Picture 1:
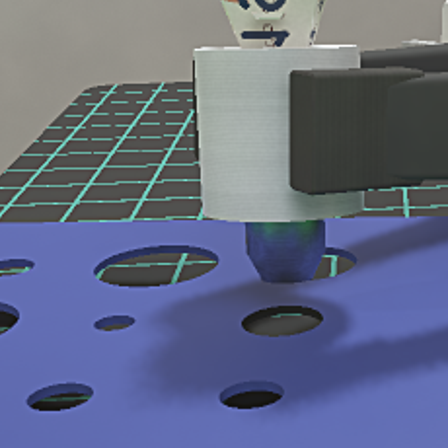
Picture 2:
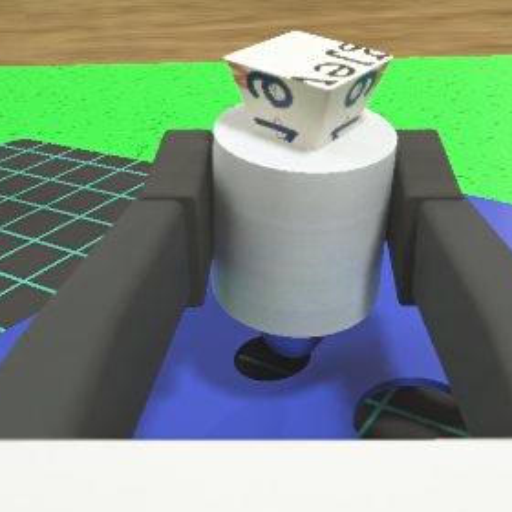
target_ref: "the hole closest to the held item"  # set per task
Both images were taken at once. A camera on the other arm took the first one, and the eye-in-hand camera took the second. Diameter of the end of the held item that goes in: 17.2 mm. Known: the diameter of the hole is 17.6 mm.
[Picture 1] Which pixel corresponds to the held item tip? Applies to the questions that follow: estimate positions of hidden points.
(287, 278)
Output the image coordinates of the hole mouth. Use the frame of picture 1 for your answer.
(282, 320)
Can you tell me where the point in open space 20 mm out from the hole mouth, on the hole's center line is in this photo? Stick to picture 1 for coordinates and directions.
(275, 233)
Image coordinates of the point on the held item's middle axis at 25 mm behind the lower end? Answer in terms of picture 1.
(282, 164)
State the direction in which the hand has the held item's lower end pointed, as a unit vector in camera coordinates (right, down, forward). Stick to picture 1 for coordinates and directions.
[0.02, 0.98, 0.18]
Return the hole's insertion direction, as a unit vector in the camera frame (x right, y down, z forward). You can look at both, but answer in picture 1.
[0.02, 0.94, 0.33]
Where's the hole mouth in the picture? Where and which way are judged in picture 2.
(272, 356)
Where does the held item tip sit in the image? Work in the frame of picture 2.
(292, 339)
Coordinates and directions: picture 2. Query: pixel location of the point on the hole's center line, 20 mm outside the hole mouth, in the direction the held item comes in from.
(265, 278)
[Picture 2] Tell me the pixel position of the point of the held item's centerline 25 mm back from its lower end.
(298, 241)
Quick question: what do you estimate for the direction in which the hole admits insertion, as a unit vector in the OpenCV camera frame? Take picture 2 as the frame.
[0.07, 0.95, 0.30]
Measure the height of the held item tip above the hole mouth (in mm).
7
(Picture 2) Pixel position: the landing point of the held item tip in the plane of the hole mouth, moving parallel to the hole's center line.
(294, 367)
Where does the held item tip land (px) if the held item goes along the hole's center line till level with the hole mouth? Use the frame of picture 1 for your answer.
(289, 308)
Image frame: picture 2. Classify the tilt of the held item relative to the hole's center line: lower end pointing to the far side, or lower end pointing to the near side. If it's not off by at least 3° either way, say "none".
Far side
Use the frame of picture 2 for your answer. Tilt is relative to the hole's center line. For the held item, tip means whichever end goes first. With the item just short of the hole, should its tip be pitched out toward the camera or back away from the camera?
Out toward the camera
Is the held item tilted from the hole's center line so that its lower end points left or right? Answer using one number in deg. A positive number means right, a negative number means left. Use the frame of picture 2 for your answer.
-7
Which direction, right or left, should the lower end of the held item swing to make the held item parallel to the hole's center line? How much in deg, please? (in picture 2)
7° right
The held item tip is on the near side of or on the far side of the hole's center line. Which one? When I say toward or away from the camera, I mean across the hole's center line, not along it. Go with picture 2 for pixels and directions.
Near side
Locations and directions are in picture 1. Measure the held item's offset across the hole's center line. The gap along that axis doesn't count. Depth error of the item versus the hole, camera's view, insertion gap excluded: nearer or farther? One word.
farther
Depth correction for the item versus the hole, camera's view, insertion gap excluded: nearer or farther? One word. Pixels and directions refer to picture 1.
nearer
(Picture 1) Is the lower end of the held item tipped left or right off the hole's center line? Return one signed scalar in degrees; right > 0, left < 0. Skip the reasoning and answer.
-2
